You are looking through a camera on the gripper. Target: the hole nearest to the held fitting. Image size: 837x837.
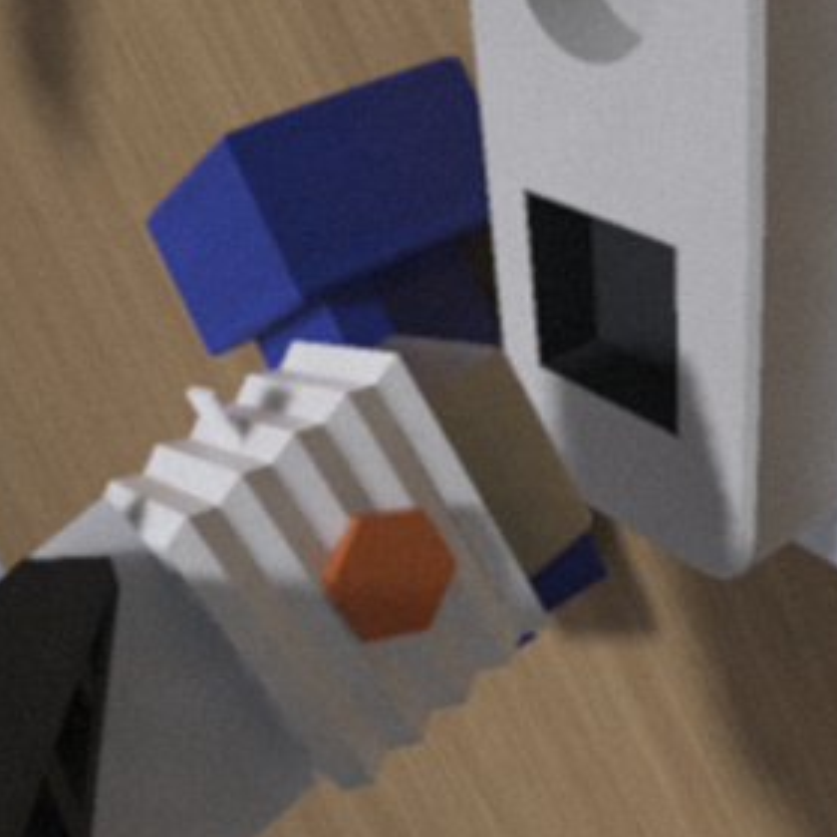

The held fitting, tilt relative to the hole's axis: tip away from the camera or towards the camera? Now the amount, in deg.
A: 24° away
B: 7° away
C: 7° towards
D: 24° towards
C
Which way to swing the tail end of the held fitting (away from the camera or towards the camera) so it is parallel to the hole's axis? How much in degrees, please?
7° towards
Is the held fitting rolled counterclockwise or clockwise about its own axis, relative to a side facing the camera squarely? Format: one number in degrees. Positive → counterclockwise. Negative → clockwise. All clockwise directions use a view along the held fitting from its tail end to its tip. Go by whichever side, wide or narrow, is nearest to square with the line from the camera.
-24
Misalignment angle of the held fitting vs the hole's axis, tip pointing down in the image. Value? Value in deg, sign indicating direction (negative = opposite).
-10
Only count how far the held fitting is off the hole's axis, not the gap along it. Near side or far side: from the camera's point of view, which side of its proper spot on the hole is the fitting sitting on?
Near side
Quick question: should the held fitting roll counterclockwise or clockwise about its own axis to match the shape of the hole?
Clockwise
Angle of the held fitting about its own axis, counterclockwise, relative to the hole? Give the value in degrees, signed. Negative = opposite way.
18
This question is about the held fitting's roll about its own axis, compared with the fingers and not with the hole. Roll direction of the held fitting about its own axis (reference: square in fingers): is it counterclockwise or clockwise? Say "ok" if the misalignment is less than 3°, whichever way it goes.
Counterclockwise
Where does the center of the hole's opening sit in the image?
(601, 311)
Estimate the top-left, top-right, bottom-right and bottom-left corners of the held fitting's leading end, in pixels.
(401, 336), (503, 347), (591, 515), (486, 485)
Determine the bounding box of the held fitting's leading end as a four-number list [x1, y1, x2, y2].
[401, 336, 591, 515]
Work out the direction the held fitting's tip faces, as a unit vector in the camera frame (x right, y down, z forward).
[0.72, -0.65, 0.26]
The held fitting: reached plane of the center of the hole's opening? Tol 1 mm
No
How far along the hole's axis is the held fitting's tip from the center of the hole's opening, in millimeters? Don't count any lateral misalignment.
18.8 mm
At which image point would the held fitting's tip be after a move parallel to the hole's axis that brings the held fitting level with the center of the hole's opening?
(646, 344)
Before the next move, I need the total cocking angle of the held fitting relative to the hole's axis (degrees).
12
